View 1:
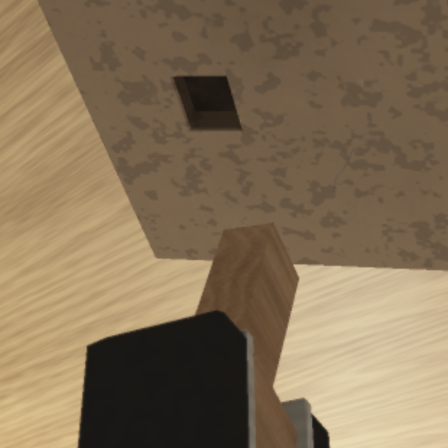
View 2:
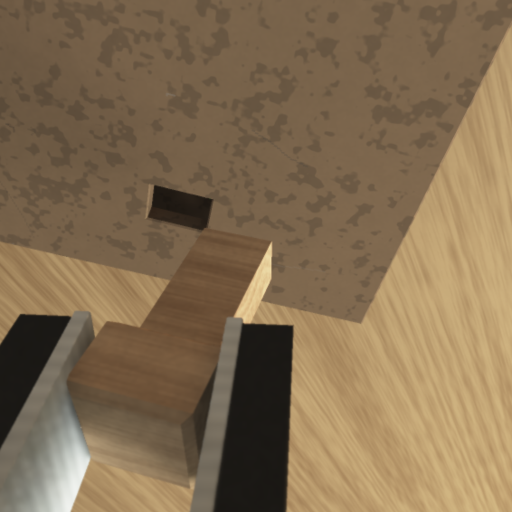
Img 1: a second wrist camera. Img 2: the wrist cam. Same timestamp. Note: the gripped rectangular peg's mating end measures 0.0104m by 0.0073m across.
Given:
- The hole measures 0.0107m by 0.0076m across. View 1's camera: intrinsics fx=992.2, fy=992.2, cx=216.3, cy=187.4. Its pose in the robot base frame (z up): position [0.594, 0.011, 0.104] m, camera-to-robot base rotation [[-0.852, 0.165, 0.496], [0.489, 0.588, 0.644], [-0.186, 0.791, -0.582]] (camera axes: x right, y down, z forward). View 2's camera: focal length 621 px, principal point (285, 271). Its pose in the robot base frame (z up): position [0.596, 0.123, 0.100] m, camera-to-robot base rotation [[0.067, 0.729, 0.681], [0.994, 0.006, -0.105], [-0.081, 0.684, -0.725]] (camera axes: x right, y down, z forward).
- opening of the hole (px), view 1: (207, 104)
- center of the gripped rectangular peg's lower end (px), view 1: (261, 254)
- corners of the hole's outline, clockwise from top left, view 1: (172, 77), (226, 77), (241, 129), (190, 129)
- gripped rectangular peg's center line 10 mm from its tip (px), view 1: (246, 308)
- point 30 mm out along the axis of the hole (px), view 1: (160, 287)
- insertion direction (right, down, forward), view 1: [0.19, -0.79, 0.58]
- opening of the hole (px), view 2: (178, 209)
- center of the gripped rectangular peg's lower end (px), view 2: (238, 253)
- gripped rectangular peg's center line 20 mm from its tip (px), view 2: (185, 348)
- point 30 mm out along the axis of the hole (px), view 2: (135, 338)
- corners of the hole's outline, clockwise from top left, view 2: (150, 185), (211, 200), (205, 232), (147, 218)
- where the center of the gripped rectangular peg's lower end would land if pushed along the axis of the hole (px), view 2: (252, 187)
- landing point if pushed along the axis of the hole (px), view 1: (280, 158)
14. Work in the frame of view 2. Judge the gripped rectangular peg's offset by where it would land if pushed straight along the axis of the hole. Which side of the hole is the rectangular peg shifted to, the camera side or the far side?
The camera side, 9.0 mm.
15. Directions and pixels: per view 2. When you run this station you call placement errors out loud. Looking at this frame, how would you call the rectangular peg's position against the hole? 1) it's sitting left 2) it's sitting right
2
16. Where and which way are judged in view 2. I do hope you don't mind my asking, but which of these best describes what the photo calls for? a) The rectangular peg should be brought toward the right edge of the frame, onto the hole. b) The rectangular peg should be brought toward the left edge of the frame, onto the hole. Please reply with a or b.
b
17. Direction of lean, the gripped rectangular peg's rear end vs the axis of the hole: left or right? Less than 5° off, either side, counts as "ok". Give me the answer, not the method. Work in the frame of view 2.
left
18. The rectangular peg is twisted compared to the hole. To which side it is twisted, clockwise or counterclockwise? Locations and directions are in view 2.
Counterclockwise
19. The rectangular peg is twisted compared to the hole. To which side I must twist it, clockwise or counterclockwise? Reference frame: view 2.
Clockwise
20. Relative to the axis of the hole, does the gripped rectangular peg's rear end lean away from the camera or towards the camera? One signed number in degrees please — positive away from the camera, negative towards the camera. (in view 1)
-11
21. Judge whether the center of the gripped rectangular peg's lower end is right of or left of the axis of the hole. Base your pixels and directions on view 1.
right
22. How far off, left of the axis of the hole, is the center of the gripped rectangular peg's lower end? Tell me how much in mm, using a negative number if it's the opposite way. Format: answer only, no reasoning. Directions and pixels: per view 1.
-11.8
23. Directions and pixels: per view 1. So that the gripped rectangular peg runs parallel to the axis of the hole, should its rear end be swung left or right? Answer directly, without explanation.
right
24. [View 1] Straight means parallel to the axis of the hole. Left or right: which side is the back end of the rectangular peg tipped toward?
Left
